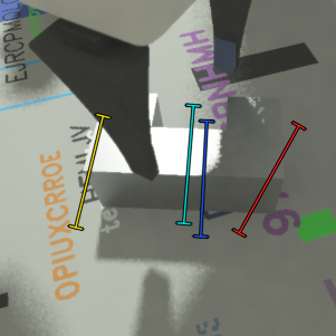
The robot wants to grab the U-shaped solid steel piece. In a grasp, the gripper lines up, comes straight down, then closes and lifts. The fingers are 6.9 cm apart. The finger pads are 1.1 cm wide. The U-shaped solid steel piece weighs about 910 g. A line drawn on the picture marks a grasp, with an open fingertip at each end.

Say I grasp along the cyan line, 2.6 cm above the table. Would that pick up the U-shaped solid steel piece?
Yes
